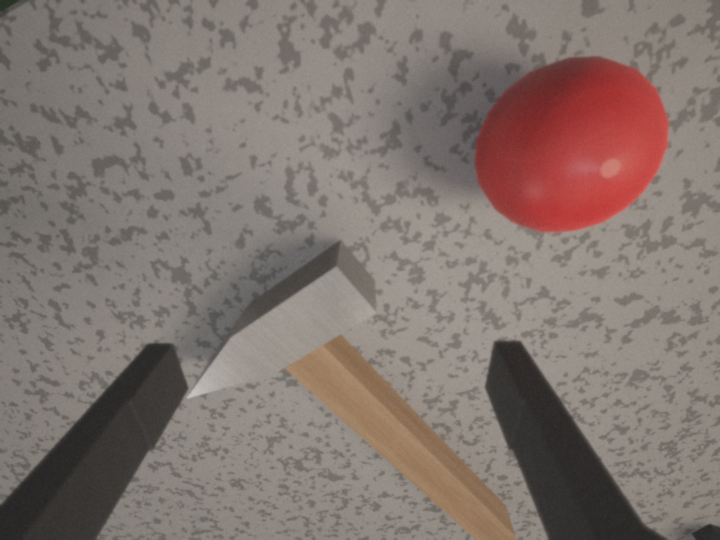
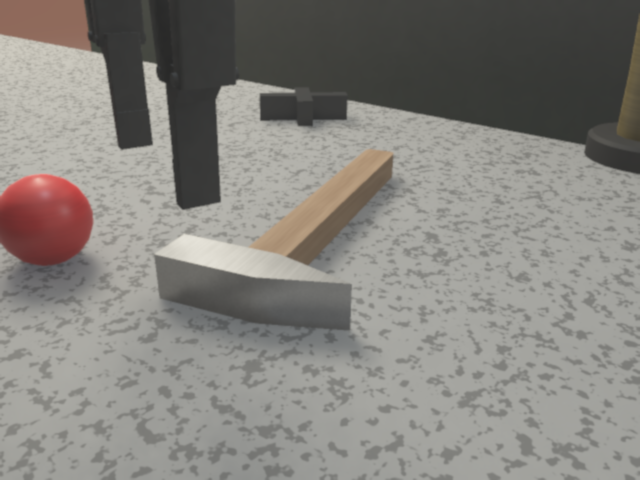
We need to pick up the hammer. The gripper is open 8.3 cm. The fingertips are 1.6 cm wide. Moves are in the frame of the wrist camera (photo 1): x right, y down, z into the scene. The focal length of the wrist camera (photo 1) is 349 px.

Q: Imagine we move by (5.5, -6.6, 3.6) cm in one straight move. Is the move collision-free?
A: No

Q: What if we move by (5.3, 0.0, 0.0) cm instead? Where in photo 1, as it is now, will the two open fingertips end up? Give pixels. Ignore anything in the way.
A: (375, 366) and (687, 364)

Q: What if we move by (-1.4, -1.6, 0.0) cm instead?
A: (129, 308) and (435, 305)
